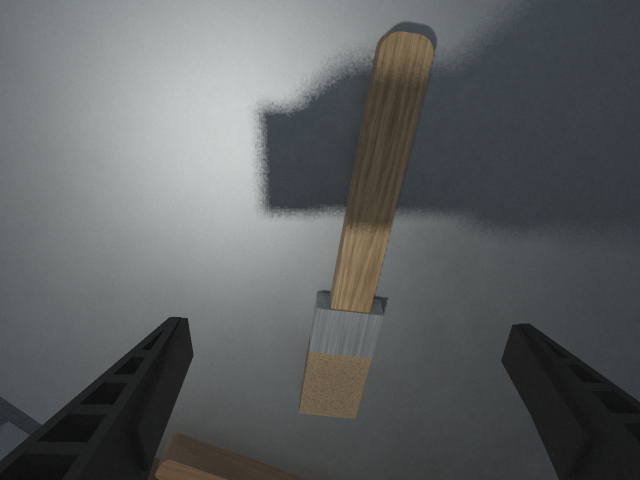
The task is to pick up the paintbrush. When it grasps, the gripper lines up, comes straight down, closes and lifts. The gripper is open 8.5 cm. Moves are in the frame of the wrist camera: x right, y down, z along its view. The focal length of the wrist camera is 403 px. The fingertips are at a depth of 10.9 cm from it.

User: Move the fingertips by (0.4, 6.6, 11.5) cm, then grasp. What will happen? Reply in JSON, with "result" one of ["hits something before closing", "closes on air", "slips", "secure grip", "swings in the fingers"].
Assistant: {"result": "secure grip"}

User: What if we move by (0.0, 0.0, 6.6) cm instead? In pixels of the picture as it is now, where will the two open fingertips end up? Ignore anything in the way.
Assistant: (239, 300) and (436, 304)

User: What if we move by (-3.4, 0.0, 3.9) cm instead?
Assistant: (132, 311) and (365, 315)

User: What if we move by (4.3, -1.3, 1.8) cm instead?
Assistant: (348, 282) and (616, 287)

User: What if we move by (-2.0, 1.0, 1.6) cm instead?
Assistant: (141, 356) and (416, 361)
